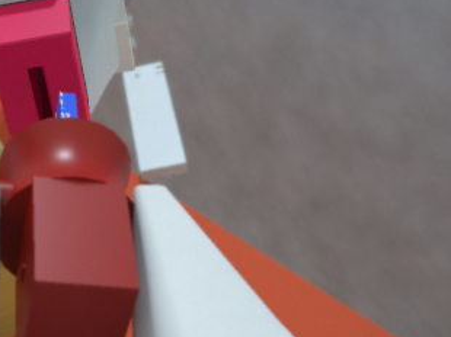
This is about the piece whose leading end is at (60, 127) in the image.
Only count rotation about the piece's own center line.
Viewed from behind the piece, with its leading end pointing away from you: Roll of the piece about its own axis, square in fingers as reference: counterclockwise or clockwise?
clockwise
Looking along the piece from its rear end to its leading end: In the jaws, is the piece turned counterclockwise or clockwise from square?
clockwise
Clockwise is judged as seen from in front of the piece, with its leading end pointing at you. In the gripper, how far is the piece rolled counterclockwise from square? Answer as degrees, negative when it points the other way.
7.2
